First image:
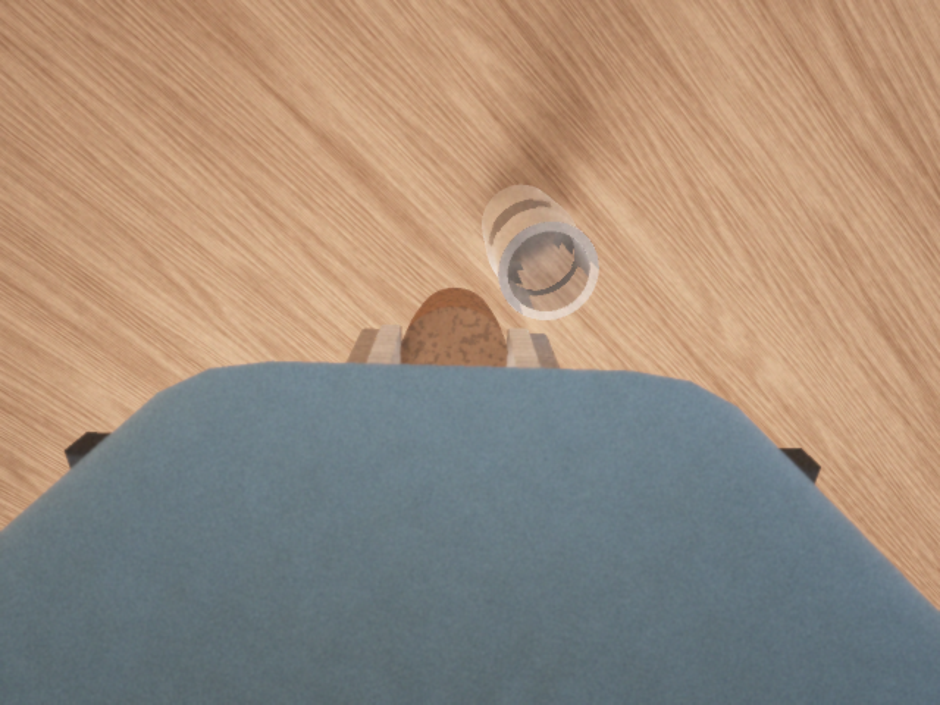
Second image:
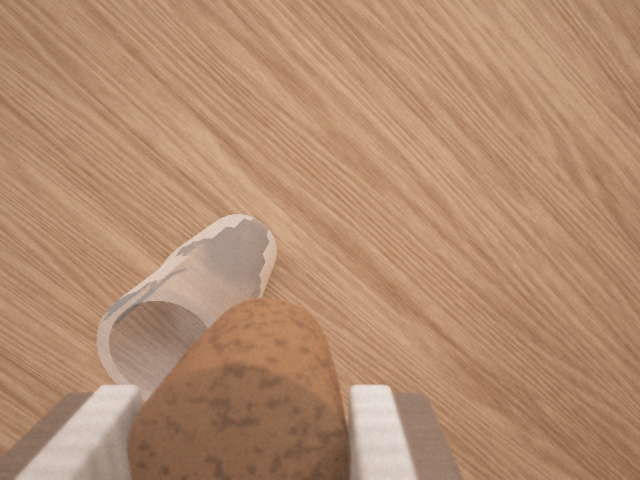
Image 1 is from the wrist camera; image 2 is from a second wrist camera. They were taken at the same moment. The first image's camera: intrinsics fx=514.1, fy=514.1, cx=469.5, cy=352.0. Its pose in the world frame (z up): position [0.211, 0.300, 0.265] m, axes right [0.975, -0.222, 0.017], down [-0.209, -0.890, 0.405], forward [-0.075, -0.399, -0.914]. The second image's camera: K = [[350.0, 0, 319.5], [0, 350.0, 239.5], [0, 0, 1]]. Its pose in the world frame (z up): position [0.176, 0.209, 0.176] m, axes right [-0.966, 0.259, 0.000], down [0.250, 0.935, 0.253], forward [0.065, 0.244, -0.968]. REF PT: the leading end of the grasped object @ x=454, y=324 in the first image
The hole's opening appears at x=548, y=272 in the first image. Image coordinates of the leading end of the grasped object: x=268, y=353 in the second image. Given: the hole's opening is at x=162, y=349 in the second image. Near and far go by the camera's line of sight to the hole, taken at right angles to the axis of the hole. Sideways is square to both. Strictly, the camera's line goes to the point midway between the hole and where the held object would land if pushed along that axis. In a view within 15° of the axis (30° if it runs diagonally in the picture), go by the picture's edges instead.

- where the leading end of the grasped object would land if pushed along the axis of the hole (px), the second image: x=279, y=307
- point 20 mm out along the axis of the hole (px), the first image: x=558, y=289
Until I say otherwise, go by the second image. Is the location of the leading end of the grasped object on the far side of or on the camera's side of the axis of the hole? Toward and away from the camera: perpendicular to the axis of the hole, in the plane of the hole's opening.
camera's side
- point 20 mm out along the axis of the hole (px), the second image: x=121, y=402
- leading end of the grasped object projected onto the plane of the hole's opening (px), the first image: x=455, y=303
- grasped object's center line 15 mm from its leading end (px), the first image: x=454, y=343
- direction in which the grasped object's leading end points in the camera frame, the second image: [0.00, -0.25, 0.97]
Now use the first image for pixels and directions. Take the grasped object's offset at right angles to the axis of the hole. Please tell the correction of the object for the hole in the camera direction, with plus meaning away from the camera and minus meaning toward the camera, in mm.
-2 mm
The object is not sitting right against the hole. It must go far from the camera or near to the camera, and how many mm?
Near to the camera, by 2 mm.
